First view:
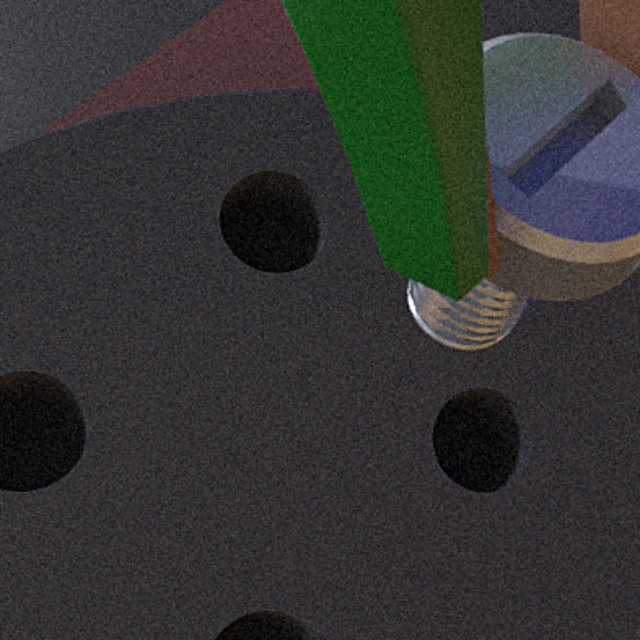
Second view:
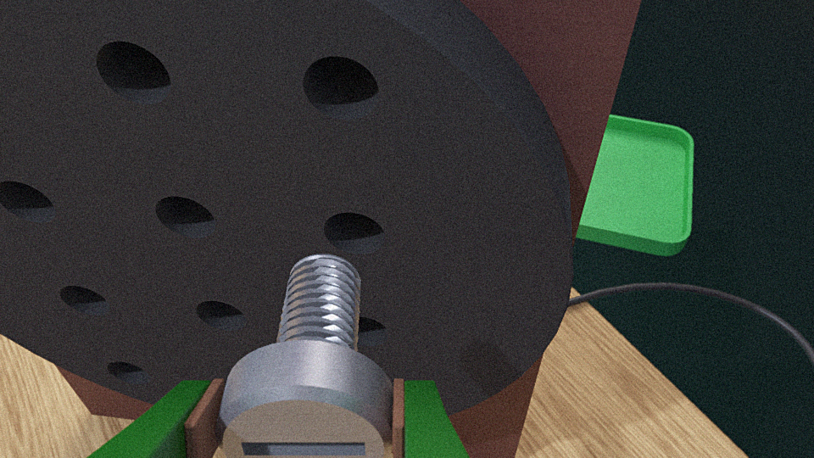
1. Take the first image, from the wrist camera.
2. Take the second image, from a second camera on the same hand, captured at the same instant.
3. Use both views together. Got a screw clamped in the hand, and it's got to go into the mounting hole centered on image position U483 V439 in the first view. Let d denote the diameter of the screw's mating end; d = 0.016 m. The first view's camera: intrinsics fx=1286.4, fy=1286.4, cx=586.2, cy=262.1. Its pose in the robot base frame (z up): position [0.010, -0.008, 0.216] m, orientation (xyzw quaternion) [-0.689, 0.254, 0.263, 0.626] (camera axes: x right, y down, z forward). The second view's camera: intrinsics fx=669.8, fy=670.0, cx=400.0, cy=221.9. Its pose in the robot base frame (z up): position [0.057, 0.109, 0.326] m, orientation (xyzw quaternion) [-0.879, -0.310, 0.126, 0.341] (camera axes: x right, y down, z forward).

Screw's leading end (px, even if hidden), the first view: (461,300)
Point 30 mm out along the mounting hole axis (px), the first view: (554,405)
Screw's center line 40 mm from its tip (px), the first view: (565,142)
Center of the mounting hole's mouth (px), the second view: (354,234)
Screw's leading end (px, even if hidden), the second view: (325,278)
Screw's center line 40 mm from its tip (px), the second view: (304,440)
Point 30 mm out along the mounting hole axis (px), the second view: (331,326)
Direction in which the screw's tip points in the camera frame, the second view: [0.00, -0.63, 0.78]
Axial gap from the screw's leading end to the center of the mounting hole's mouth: 30.4 mm
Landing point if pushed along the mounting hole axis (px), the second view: (351,182)
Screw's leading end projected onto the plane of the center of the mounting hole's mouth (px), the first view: (400,349)
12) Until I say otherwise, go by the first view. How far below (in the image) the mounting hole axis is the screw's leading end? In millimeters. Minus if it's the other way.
-13.3
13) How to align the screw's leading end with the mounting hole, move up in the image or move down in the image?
Down
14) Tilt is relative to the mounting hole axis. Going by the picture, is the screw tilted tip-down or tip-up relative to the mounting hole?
tip-down
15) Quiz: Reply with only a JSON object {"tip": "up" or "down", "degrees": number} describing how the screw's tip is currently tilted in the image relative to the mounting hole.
{"tip": "down", "degrees": 11.5}
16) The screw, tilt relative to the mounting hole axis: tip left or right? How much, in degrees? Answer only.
Right, 1.2°
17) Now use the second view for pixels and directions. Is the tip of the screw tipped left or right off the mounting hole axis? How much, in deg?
Left, 5.6°
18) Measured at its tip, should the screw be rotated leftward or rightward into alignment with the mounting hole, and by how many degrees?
Rightward, 5.6°
